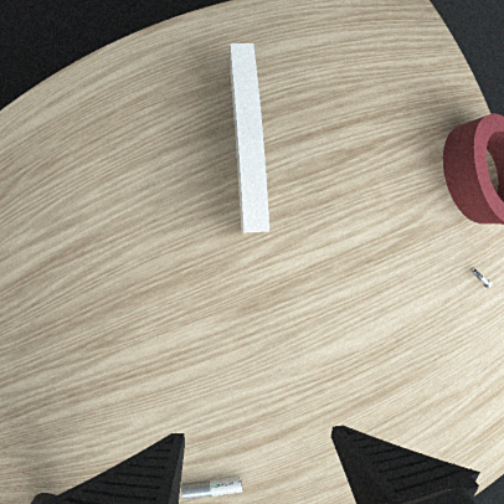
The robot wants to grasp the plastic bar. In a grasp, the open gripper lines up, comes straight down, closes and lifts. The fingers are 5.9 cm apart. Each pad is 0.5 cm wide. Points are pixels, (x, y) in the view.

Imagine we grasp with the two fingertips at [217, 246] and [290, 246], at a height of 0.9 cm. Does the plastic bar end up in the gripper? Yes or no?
No
